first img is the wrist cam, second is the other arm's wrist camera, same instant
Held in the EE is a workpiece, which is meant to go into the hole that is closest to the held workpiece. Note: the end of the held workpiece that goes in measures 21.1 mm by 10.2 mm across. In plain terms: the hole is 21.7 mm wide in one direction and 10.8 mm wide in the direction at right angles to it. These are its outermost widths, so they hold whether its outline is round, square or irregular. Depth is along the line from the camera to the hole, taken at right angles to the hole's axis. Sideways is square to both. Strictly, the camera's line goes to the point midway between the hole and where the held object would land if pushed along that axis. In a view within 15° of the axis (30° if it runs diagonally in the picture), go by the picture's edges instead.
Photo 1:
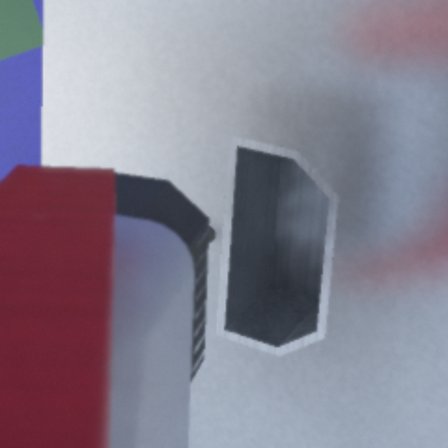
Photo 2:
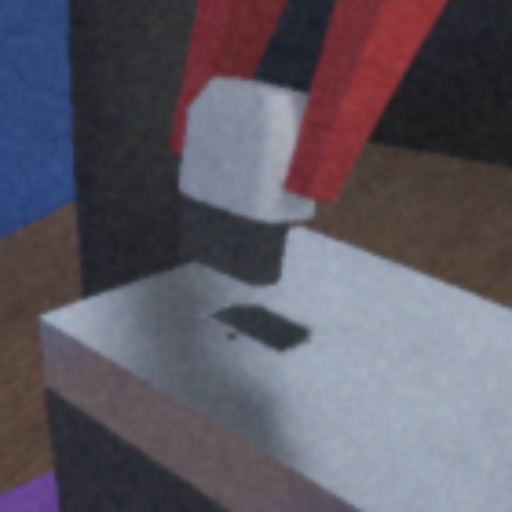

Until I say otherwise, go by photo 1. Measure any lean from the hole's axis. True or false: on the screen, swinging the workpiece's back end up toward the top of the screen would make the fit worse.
False
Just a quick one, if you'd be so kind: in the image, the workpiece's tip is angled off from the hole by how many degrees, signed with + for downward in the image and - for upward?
-9°
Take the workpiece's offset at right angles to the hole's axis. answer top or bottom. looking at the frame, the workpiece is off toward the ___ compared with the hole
top
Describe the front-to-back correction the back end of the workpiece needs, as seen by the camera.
Leaning away from the camera
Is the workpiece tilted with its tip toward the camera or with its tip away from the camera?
It's tilted 7° with its tip away from the camera.
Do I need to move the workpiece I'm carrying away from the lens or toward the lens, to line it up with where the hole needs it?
I need to move it toward the lens.
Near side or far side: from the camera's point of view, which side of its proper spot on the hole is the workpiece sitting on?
Far side
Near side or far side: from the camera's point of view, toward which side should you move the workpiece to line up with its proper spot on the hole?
Near side
